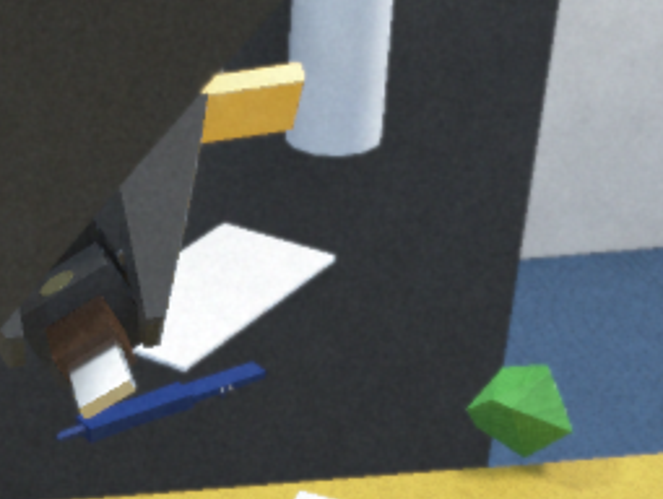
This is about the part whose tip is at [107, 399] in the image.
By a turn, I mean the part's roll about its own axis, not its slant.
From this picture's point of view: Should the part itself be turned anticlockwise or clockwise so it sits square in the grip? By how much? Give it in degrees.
clockwise, 26°
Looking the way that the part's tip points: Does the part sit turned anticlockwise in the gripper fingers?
no
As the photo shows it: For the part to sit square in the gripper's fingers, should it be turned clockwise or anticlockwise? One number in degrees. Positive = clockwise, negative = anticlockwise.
+26
